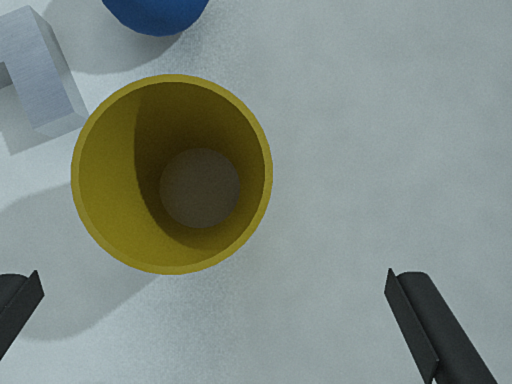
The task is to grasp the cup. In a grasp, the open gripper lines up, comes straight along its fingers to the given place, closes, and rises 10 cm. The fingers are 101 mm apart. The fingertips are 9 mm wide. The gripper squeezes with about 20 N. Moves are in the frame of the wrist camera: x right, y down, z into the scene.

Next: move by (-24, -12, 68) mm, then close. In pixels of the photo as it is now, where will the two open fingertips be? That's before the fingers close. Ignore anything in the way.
(68, 222) and (286, 222)

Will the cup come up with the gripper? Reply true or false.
true
